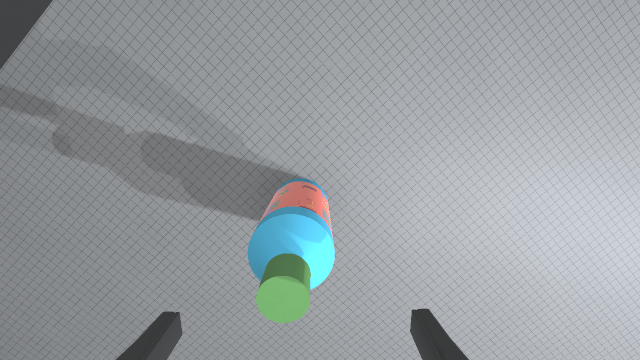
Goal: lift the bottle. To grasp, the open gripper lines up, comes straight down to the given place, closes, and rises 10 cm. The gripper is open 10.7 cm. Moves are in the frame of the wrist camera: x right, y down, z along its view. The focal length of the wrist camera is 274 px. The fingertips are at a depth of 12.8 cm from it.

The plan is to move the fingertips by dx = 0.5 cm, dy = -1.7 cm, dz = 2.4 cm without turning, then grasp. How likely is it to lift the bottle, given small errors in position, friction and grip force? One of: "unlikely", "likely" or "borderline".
borderline
